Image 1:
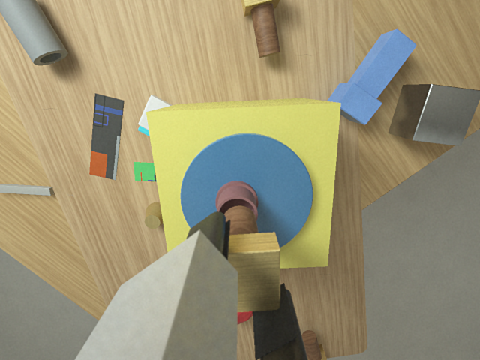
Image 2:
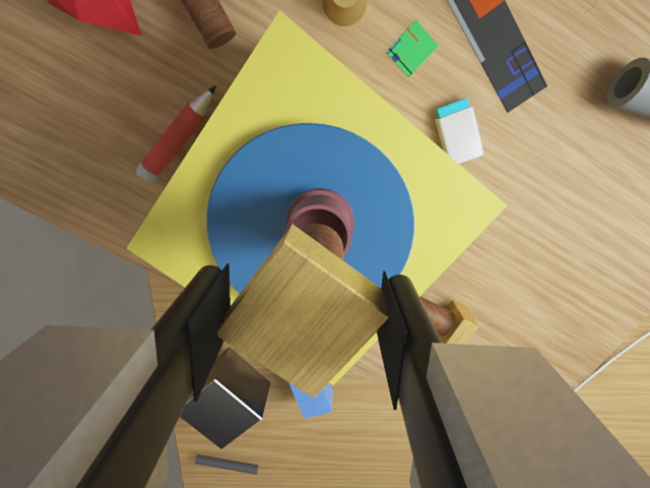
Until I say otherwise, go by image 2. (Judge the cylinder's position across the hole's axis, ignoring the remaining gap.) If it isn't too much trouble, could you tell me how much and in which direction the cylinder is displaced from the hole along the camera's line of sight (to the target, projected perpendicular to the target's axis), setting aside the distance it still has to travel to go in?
1.8 mm away from the camera
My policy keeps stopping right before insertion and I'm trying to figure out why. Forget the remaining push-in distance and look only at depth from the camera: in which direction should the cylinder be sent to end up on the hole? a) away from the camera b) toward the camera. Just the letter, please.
b
